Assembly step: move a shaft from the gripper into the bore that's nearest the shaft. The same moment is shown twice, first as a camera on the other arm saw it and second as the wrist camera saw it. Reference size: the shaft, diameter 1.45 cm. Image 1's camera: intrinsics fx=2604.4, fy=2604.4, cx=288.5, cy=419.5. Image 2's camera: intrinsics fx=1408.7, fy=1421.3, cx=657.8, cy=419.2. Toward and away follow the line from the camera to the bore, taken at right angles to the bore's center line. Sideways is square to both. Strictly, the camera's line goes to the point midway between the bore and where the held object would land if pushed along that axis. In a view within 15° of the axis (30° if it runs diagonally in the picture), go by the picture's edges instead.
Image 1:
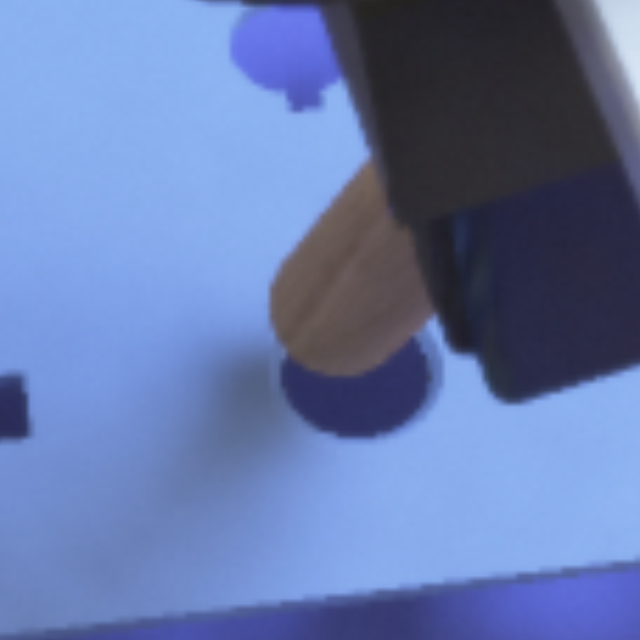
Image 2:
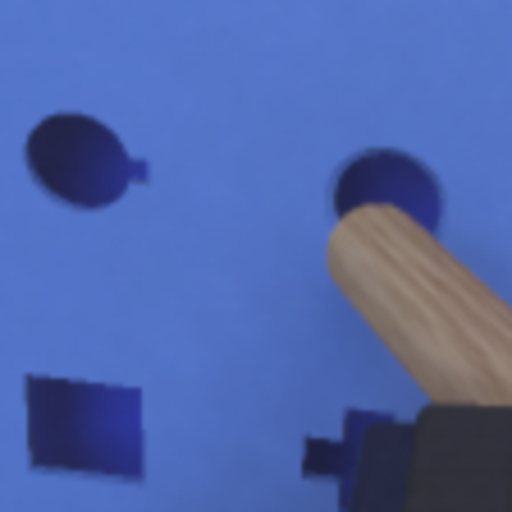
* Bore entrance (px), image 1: (356, 368)
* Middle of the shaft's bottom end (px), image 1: (338, 306)
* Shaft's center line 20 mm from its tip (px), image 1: (382, 260)
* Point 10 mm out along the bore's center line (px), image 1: (360, 314)
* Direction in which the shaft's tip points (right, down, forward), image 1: [-0.19, 0.17, 0.97]
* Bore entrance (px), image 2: (386, 207)
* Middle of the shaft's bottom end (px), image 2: (376, 253)
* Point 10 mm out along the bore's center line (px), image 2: (377, 231)
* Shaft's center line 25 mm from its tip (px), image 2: (429, 309)
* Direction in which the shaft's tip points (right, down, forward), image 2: [-0.44, -0.38, 0.82]
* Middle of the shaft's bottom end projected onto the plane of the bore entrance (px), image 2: (387, 223)
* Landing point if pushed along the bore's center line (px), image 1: (333, 373)

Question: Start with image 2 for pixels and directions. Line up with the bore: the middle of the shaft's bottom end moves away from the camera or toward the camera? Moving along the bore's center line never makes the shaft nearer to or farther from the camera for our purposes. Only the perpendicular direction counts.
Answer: Toward

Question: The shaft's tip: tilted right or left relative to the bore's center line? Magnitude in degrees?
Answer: 20.2 deg left

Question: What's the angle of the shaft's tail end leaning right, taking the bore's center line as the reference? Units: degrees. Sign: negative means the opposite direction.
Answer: 20.2

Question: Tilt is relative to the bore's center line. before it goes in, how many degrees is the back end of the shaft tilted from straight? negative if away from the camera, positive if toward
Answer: +13.2°

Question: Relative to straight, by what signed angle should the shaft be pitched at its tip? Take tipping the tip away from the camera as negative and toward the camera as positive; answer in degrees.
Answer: +13.2°
